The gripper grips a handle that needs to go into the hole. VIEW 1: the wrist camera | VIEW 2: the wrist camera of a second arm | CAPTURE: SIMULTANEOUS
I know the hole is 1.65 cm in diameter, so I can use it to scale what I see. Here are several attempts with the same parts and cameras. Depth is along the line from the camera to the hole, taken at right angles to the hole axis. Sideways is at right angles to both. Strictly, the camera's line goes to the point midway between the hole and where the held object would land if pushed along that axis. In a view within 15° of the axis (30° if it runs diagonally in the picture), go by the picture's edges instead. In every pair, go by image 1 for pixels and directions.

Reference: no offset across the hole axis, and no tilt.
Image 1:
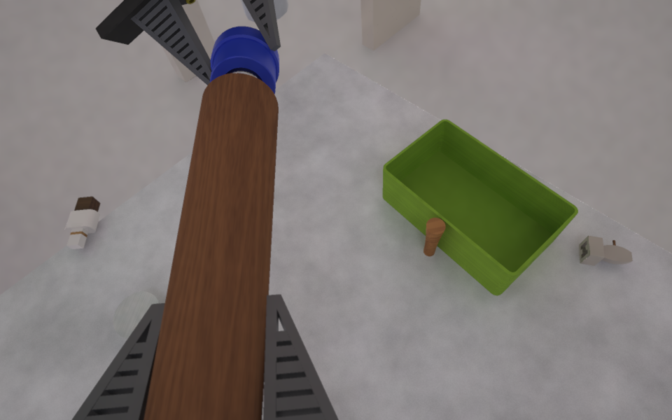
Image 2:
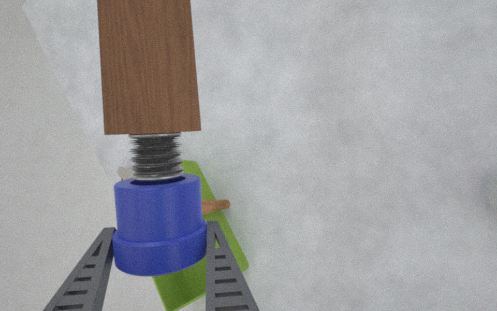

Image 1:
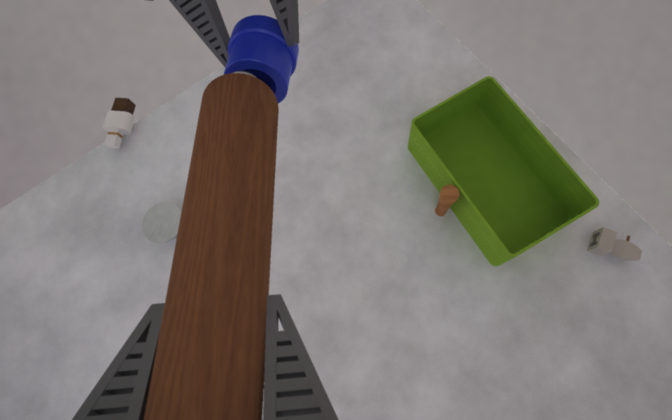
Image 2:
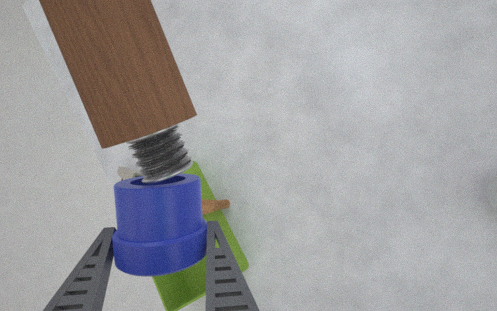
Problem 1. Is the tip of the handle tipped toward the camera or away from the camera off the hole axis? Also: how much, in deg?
17 degrees away

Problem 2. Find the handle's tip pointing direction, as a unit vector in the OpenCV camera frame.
[-0.10, -0.73, 0.67]

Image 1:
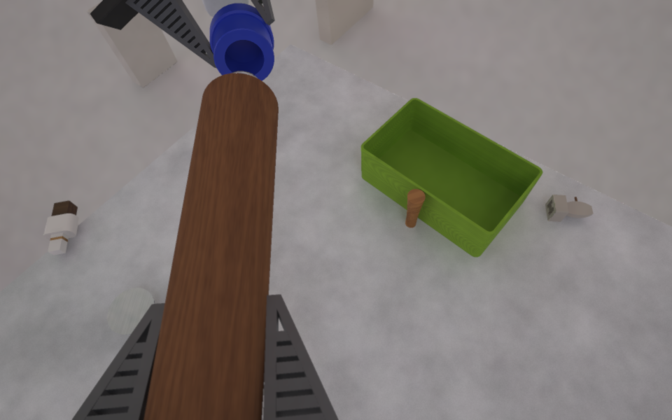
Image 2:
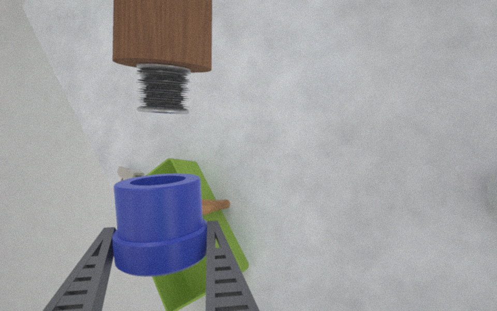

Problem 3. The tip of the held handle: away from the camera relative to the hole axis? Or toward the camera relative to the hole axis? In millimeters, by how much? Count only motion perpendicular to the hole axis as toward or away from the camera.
2.0 mm away

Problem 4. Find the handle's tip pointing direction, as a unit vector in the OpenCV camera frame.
[-0.10, -0.73, 0.67]

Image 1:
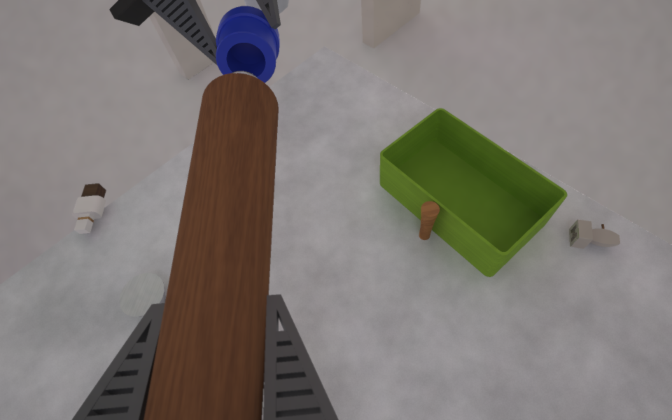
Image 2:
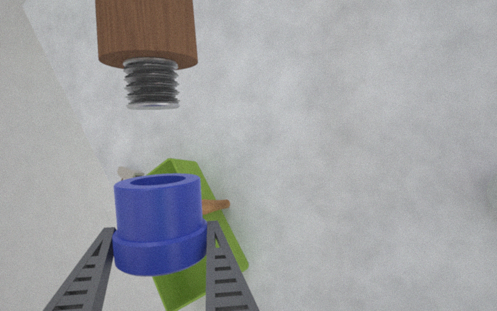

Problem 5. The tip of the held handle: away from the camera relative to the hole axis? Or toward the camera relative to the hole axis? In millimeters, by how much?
0.2 mm away

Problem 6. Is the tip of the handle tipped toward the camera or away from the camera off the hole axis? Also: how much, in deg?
0 degrees

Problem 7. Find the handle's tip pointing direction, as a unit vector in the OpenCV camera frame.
[-0.10, -0.73, 0.67]
